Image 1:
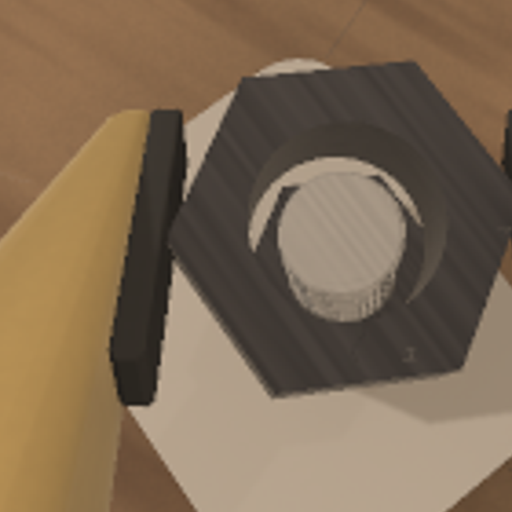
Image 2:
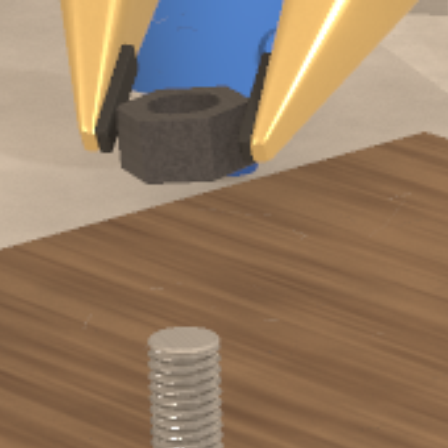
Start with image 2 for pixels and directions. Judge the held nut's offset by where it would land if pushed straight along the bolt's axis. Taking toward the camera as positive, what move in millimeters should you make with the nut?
4.9 mm
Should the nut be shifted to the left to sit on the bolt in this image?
Yes
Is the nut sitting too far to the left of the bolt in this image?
No
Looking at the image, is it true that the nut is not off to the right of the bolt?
No
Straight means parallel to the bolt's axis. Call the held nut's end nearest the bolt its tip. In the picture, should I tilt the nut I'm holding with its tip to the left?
Yes
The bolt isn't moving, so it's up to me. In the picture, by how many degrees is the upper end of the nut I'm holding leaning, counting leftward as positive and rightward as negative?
4°
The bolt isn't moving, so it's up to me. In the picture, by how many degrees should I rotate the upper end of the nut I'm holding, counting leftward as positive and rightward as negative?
-4°
